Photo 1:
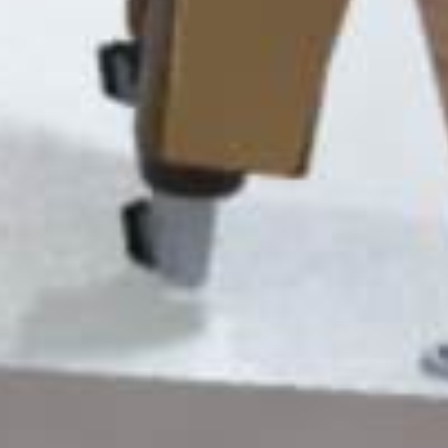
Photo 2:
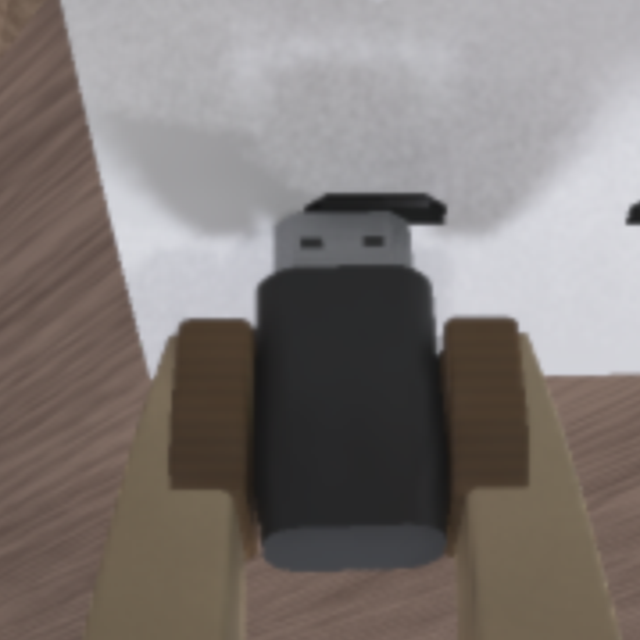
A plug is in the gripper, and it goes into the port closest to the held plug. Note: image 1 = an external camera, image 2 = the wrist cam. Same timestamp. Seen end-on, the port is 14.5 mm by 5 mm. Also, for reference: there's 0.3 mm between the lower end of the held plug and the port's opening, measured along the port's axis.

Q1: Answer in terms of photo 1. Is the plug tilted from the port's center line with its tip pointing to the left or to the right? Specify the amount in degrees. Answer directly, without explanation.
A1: 0.2° right
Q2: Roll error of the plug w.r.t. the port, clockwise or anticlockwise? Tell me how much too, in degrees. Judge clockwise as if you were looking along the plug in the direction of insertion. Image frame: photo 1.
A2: 0.4° clockwise
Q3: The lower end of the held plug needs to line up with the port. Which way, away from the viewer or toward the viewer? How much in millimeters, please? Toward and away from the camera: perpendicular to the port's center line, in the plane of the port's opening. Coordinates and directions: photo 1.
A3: 3.2 mm away
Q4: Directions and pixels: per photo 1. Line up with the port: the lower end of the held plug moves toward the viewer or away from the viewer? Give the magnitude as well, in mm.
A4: 3.2 mm away
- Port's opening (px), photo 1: [150, 234]
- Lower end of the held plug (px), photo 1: [175, 250]
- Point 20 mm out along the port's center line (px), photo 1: [177, 37]
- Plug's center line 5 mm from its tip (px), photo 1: [182, 200]
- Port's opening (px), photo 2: [375, 209]
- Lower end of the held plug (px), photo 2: [341, 225]
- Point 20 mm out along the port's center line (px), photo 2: [379, 371]
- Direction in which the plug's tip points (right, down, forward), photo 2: [-0.05, -0.82, 0.57]
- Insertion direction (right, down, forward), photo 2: [-0.02, -0.82, 0.57]
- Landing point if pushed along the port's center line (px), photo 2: [341, 222]
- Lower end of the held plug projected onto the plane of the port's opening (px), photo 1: [175, 253]
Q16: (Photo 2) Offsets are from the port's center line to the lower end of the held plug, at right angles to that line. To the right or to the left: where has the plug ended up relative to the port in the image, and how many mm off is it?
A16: To the left, 3.5 mm
